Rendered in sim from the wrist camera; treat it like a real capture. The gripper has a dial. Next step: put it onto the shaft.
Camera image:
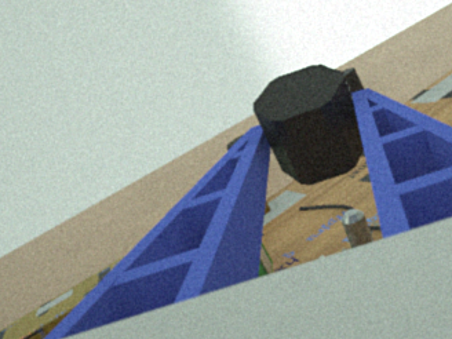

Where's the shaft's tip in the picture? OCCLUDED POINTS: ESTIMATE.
(350, 212)
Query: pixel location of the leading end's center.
(324, 154)
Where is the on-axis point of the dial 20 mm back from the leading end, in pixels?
(299, 94)
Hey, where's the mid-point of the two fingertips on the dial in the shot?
(311, 115)
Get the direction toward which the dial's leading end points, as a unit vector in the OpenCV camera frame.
[0.33, 0.80, 0.51]
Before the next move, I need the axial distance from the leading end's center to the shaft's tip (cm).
1.71 cm
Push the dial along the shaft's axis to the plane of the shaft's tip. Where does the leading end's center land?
(344, 208)
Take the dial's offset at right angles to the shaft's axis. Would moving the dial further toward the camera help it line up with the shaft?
Yes
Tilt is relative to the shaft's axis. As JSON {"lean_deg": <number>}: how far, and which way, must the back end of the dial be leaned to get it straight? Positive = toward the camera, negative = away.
{"lean_deg": -14}
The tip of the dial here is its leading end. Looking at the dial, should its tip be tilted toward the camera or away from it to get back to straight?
toward
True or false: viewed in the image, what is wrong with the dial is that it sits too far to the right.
False
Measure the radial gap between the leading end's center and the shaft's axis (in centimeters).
0.39 cm
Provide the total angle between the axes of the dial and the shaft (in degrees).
14 degrees
